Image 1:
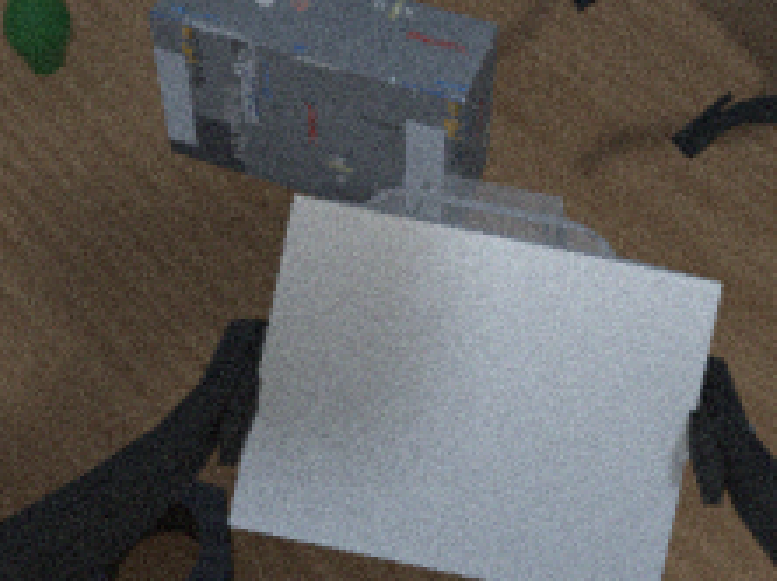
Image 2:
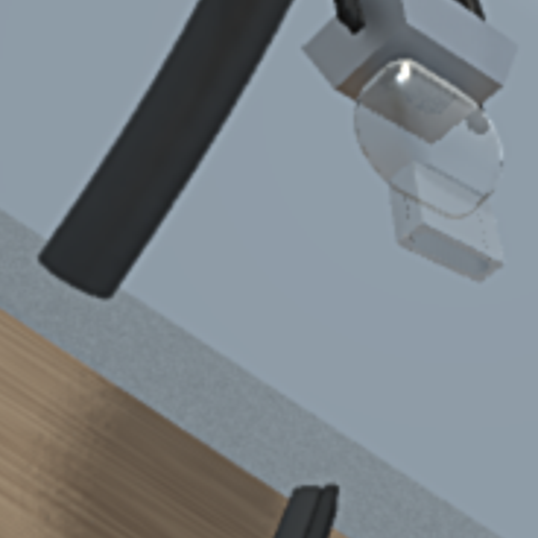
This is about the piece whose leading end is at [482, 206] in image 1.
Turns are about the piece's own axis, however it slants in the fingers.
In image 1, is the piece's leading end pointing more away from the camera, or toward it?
away

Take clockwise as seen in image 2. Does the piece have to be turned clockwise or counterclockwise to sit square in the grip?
clockwise
